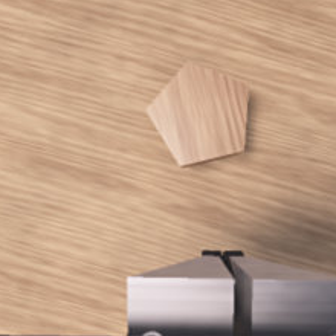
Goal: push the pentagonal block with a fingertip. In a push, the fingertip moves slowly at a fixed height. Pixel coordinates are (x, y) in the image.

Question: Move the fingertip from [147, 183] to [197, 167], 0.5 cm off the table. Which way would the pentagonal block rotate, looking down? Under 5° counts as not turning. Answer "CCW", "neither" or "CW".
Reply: CCW
